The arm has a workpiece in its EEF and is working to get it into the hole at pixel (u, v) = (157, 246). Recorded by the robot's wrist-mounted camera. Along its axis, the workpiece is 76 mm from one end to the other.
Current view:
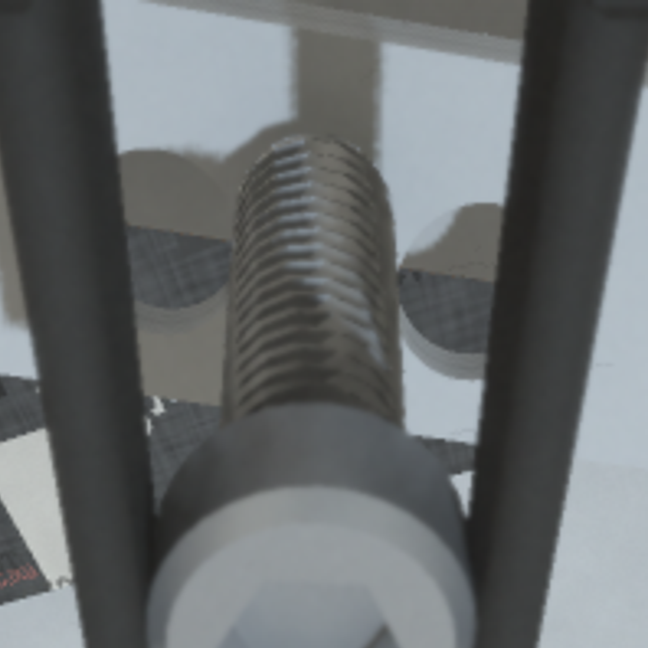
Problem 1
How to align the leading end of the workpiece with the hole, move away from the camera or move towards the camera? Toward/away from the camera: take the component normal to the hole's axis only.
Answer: away
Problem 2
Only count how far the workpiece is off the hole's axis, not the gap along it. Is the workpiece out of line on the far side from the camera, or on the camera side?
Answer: On the camera side, 9.2 mm.
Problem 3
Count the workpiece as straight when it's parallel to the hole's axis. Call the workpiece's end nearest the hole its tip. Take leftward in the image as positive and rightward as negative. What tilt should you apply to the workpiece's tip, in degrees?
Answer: -3°
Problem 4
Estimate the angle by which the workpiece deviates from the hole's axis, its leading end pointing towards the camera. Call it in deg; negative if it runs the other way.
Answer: 0
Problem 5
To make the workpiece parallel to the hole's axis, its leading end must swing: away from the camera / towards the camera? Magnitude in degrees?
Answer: 0°
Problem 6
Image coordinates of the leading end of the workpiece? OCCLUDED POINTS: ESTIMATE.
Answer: [313, 223]
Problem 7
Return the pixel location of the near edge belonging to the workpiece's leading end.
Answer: [330, 138]
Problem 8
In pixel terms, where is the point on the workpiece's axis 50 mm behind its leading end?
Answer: [312, 479]
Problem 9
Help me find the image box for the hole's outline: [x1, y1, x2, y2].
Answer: [73, 148, 241, 334]
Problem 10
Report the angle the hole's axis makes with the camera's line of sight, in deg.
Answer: 27°
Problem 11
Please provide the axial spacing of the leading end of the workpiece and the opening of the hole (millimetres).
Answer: 4.1 mm
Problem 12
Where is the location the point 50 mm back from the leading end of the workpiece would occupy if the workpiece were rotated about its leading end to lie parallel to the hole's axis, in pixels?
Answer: [289, 473]
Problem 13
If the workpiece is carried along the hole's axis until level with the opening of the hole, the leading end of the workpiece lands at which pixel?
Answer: [315, 205]
